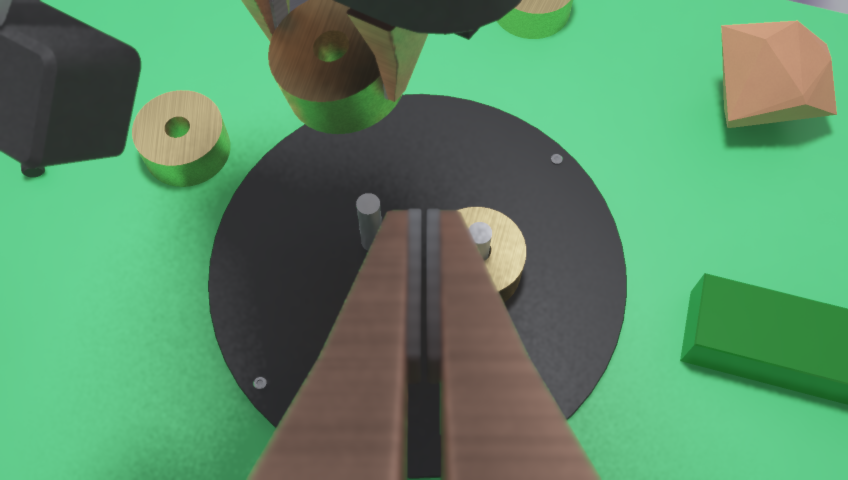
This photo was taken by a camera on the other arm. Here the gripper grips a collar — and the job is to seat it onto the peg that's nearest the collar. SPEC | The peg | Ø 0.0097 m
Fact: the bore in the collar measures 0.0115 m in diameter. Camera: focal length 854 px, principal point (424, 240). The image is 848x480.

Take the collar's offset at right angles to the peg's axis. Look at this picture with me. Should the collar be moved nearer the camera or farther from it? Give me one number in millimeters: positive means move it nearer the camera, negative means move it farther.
+4.6 mm
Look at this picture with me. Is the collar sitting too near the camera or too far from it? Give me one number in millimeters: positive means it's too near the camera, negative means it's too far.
-4.6 mm
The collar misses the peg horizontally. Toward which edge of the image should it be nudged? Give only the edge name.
right
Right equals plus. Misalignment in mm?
-2.5 mm
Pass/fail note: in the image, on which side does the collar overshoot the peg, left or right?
Left
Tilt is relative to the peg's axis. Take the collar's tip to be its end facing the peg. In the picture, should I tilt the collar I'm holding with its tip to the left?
Yes
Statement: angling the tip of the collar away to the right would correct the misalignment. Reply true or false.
false
